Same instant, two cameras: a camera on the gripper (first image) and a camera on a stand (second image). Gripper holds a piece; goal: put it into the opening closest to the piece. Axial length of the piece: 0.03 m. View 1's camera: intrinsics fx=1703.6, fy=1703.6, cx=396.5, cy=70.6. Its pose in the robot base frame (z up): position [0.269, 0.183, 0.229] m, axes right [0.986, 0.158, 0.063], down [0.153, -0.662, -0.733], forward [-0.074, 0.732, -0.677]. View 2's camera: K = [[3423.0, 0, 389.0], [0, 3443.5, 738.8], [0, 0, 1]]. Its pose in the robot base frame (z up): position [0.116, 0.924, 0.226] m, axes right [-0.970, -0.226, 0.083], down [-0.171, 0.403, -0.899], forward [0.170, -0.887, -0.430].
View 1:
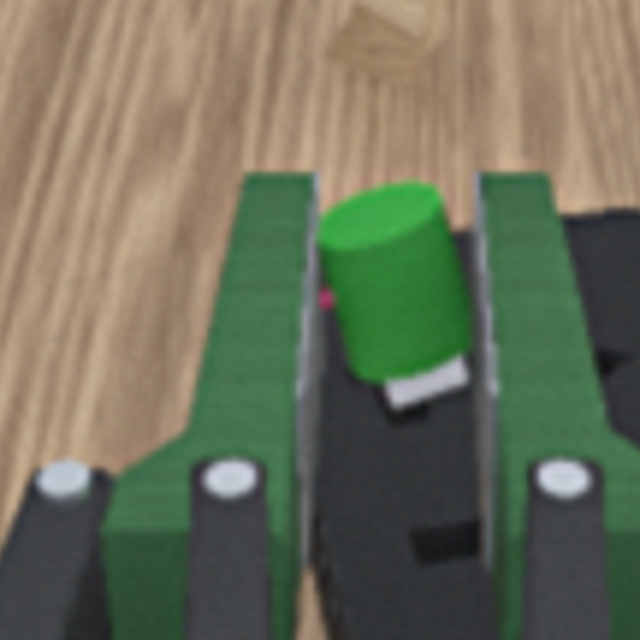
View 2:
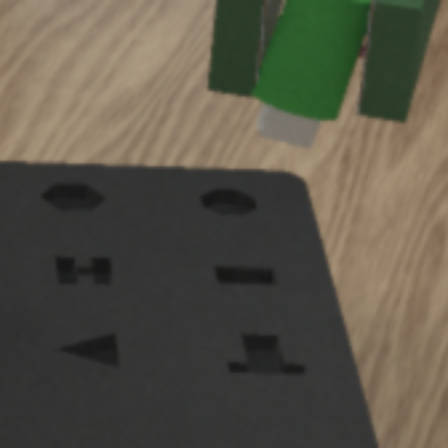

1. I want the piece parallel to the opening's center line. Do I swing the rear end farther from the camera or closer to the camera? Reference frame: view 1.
farther
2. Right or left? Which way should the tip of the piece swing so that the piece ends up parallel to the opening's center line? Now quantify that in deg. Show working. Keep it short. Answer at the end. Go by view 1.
Tip at (425, 380)
30 mm back along its center line: (377, 215)
If it were straight, that would be at (432, 194)
The difference has a component of 54.2 px left
At about 8.4 px/mm, that's 54.2 / 8.4 = 6.5 mm
Its rear end leans asin(6.5 / 30) = 13° that way, so its tip points right
=> 13° left
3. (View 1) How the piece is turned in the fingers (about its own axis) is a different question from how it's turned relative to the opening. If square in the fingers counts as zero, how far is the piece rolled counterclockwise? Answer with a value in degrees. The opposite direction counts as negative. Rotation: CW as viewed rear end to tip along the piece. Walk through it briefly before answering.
Across its tip, its midline runs from (389, 392) to (460, 368)
Square in the fingers, that would run from (388, 385) to (462, 375)
So it's rolled about 15° counterclockwise
=> 15
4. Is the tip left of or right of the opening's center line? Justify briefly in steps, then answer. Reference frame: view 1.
Tip at (425, 380), opening at (451, 540)
Gap along the axis ≈ 29.7 mm
Pushed straight in, it lands at (418, 538)
Its miss has a component of 33.0 px left
Scale that way ≈ 7.21 px/mm
Offset = 33.0 / 7.21 = 4.6 mm
=> left
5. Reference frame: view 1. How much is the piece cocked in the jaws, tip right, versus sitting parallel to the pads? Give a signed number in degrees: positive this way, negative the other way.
12
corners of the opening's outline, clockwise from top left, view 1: (407, 529), (484, 516), (497, 551), (418, 565)
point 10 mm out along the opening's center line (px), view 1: (454, 489)
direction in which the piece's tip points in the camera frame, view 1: [0.20, 0.76, 0.61]
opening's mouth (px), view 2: (245, 275)
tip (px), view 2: (283, 137)
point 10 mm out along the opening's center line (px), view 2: (250, 228)
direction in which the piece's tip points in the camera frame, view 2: [-0.33, 0.81, 0.48]
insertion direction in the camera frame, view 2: [-0.11, 0.81, 0.58]
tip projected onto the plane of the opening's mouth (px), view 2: (269, 279)
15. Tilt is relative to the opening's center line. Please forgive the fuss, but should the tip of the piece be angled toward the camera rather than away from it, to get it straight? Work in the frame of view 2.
No
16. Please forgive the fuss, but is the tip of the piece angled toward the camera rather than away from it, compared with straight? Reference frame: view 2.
Yes
